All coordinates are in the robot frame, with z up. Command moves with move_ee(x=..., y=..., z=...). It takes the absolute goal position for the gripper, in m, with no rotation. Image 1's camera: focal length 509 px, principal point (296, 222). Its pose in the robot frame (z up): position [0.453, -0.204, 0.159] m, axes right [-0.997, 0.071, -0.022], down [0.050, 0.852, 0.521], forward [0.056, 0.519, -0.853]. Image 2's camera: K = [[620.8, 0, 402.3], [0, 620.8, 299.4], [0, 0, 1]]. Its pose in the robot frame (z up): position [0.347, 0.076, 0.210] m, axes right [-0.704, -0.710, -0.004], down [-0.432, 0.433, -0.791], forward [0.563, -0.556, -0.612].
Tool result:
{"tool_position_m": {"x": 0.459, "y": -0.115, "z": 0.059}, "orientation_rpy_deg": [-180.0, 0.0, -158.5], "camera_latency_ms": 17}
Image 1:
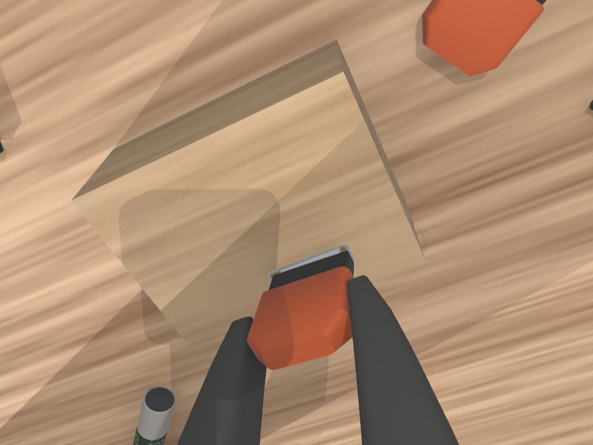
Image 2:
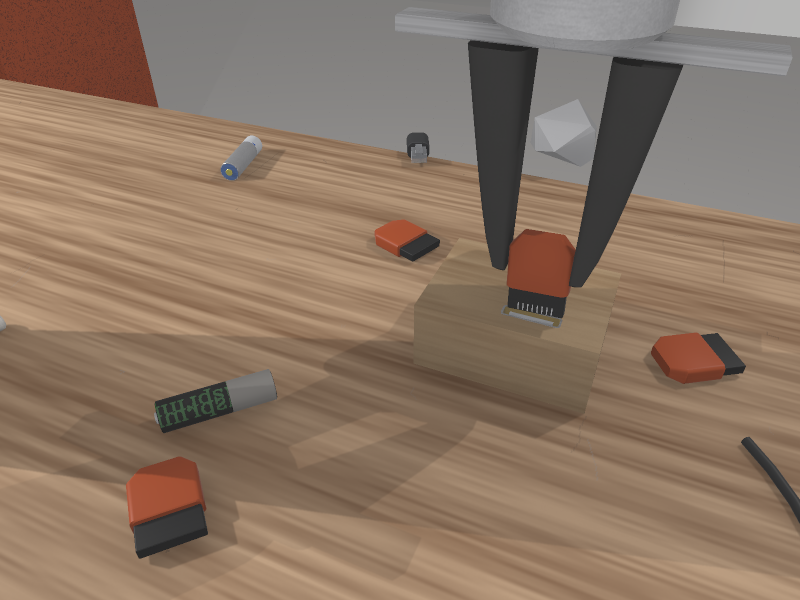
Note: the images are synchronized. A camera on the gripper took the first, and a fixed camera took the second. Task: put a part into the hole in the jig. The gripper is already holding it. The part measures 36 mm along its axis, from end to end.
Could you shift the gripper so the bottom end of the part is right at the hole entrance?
move_ee(x=0.460, y=-0.114, z=0.056)
